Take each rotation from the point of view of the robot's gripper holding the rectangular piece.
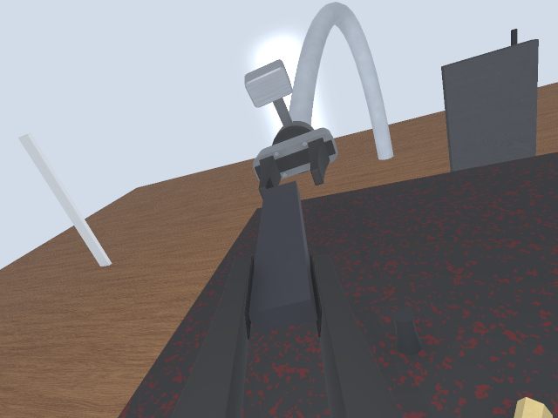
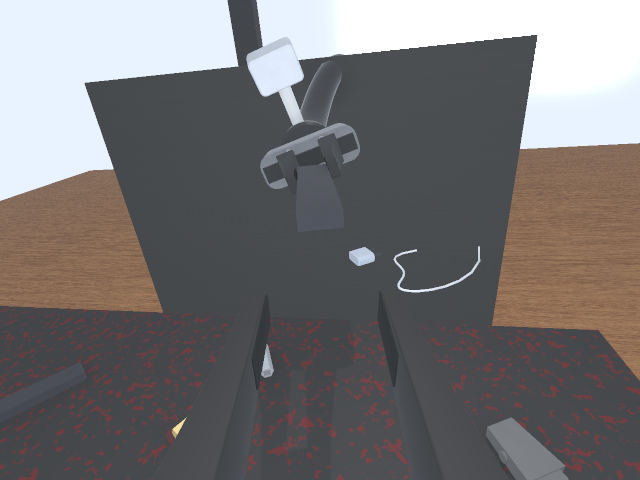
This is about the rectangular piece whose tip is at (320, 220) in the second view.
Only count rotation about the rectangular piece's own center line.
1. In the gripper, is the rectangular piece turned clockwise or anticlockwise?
anticlockwise
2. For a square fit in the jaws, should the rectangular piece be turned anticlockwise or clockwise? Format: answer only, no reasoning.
clockwise
